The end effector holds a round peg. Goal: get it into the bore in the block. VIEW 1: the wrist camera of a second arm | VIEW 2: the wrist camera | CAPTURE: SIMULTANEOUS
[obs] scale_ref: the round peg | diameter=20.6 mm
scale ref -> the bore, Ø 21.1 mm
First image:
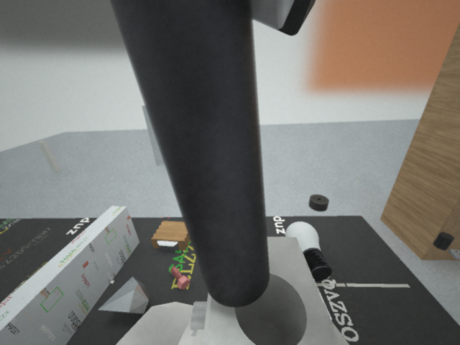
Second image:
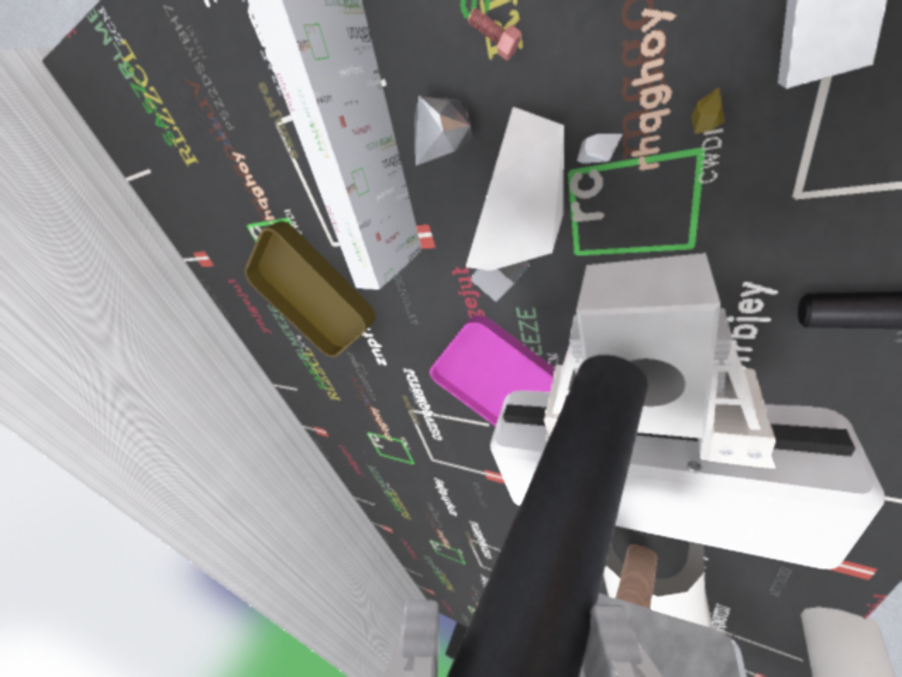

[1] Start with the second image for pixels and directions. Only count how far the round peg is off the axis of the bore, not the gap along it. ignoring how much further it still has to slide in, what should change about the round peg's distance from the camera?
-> make it farther
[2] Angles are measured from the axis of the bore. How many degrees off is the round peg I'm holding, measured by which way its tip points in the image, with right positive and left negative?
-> 9°
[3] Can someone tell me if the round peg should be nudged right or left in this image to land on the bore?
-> It should be nudged right.
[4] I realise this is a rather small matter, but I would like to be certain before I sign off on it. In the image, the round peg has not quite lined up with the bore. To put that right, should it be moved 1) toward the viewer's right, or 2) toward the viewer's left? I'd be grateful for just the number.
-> 1
